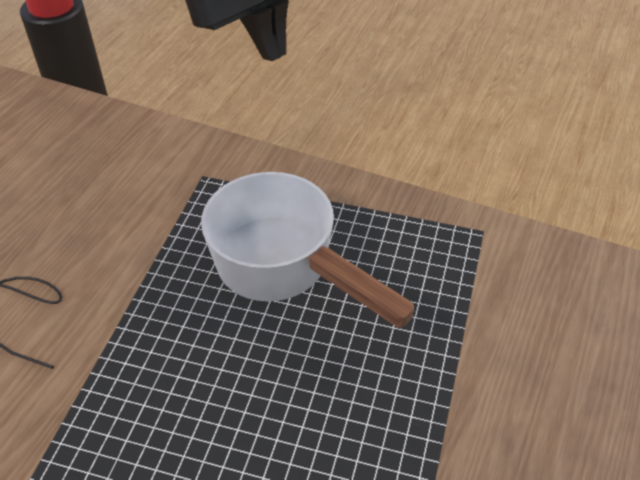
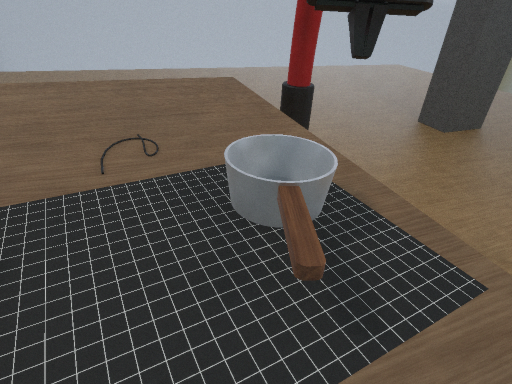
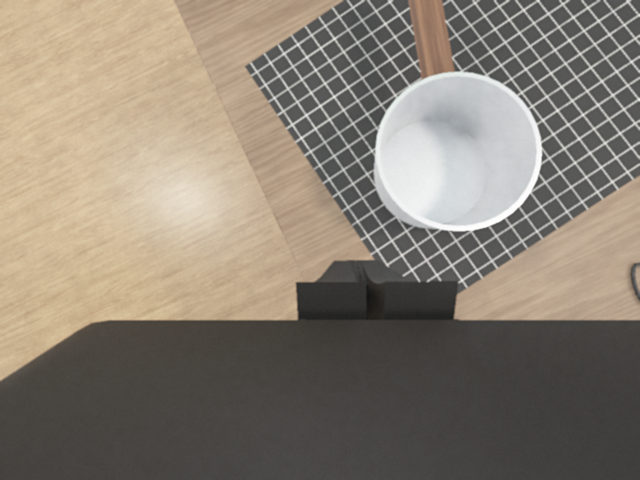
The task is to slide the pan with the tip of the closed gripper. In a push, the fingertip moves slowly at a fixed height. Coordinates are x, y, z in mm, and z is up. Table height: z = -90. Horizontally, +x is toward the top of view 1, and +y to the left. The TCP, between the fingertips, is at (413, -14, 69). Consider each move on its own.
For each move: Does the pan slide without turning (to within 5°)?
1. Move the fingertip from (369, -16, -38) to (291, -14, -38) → Yes
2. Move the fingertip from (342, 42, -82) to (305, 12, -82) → Yes
